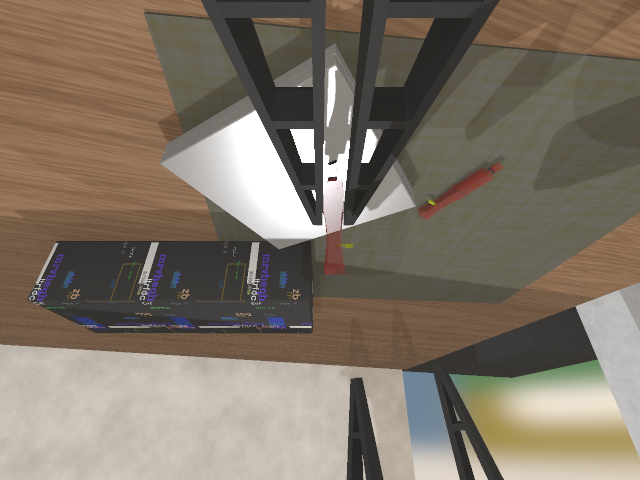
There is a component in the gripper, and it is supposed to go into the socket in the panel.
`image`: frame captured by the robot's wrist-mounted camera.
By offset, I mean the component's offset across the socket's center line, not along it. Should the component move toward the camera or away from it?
toward
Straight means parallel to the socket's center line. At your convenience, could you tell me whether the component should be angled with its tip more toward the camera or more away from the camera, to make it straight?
Away
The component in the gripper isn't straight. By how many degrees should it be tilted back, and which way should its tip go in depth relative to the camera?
2°, tip away from the camera
